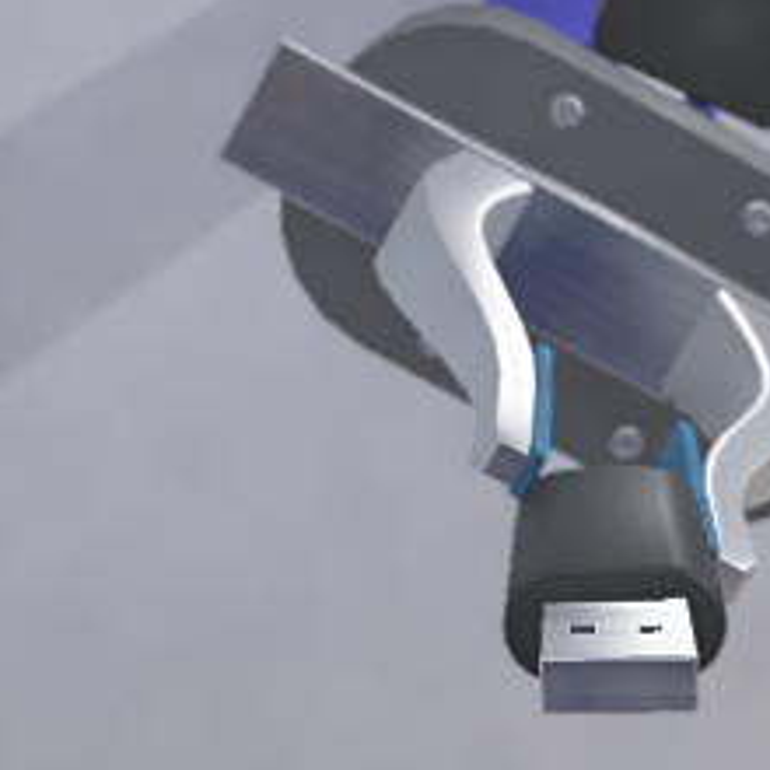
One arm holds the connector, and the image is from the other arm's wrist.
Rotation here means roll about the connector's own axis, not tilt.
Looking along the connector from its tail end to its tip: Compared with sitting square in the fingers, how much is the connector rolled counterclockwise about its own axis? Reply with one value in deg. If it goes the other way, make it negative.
-30
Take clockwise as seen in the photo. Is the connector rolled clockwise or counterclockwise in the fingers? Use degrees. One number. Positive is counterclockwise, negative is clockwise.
30
